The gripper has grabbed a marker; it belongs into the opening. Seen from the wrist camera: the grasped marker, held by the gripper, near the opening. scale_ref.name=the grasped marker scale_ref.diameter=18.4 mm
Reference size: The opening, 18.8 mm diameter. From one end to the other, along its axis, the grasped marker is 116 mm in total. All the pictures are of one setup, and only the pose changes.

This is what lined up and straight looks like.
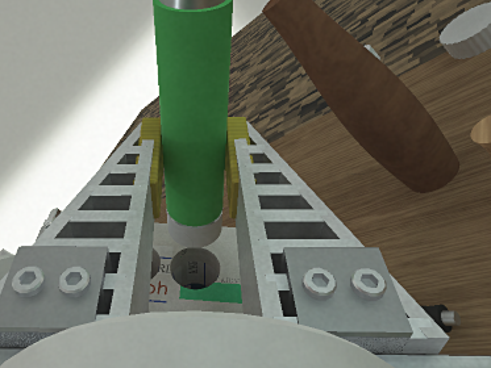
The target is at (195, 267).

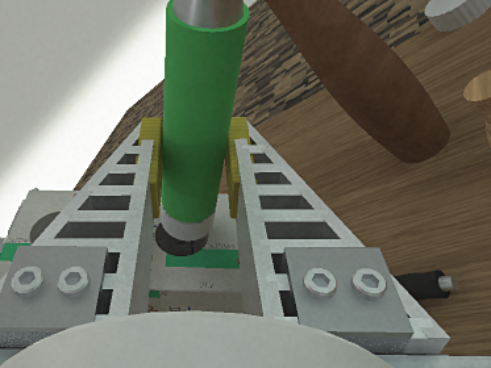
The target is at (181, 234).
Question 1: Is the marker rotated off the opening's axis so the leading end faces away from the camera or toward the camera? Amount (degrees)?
away, 7°
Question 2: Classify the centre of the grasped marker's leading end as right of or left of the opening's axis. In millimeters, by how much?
right, 2.0 mm
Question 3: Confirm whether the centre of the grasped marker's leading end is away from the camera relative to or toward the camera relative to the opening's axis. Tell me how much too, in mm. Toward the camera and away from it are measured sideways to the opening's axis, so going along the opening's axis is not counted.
away, 3.2 mm
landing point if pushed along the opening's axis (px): (187, 227)

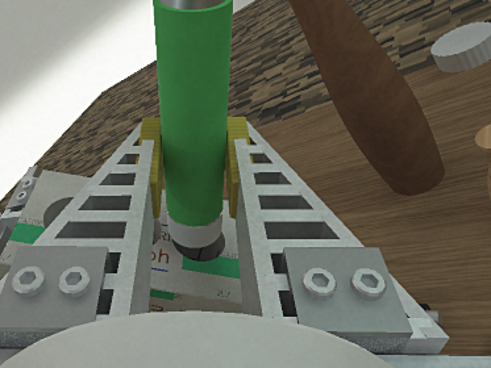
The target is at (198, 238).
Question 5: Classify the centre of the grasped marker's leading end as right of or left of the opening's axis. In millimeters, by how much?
left, 2.2 mm
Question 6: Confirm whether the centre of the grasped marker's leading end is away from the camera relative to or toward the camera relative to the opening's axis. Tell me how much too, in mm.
away, 0.3 mm
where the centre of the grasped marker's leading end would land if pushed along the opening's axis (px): (192, 236)

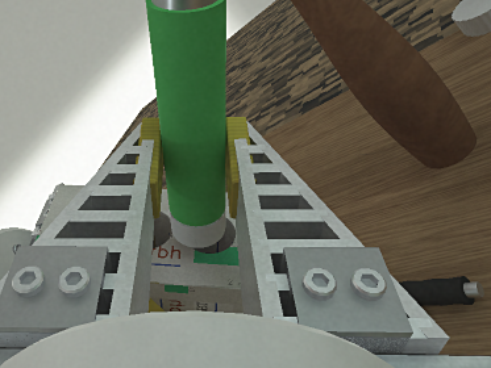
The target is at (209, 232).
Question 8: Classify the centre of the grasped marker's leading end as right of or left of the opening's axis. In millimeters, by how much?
left, 3.8 mm
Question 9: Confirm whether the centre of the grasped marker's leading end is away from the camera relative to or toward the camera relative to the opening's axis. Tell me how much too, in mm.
toward, 3.6 mm
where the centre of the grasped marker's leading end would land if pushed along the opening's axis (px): (198, 239)

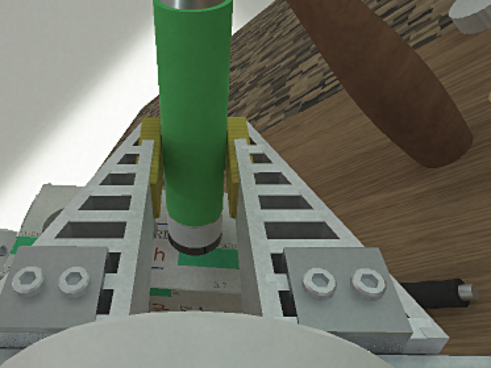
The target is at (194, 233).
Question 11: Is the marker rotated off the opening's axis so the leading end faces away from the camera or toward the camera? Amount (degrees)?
0°
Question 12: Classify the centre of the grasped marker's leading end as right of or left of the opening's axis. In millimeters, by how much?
0.0 mm
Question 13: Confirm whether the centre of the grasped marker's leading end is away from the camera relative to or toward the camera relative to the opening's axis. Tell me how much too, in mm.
0.0 mm
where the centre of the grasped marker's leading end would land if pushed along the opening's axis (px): (194, 233)

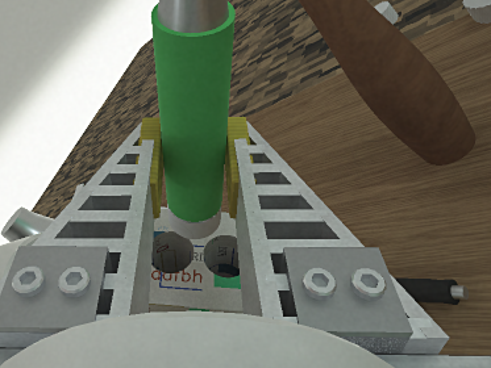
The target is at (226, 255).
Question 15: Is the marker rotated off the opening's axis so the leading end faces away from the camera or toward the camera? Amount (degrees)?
0°
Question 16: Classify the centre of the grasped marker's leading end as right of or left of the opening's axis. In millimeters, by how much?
left, 12.5 mm
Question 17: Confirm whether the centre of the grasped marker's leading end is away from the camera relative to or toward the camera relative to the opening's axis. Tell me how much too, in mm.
toward, 1.7 mm
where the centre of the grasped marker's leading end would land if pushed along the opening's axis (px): (194, 257)

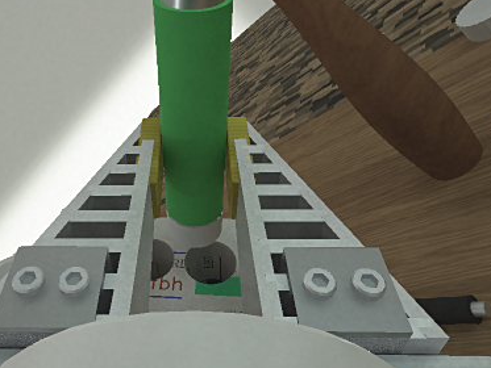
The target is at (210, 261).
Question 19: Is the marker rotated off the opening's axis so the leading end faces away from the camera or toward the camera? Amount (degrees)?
0°
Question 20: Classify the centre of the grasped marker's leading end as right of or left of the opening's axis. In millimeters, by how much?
left, 4.8 mm
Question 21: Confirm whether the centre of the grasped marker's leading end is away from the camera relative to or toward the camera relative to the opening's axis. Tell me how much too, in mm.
away, 2.3 mm
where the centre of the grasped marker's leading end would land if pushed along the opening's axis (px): (196, 256)

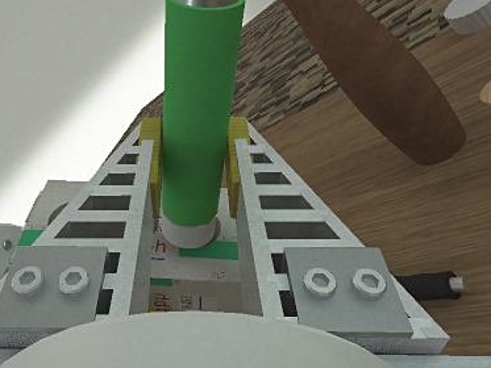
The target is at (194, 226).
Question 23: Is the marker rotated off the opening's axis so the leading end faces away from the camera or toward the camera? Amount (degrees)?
toward, 1°
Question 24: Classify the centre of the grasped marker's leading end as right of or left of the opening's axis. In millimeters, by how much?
left, 2.3 mm
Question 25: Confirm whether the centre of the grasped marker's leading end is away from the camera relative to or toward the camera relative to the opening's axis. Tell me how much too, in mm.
toward, 5.8 mm
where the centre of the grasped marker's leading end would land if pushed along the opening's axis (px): (188, 239)
